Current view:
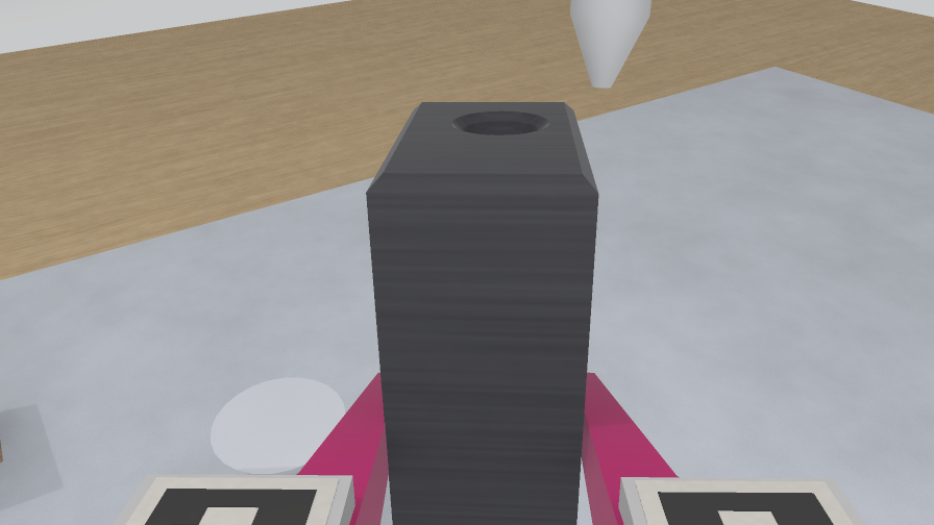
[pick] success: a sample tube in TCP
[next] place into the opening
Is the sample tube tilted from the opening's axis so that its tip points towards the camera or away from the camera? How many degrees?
towards, 3°
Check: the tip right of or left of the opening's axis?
right
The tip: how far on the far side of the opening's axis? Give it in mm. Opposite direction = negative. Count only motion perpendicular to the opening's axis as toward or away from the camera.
1.5
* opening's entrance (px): (500, 122)
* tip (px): (601, 86)
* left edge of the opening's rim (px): (460, 121)
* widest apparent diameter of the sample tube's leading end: 19 px
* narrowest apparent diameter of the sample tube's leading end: 3 px
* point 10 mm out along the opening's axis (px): (500, 28)
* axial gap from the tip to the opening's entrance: 3.7 mm
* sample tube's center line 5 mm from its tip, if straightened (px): (604, 39)
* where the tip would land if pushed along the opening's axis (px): (599, 120)
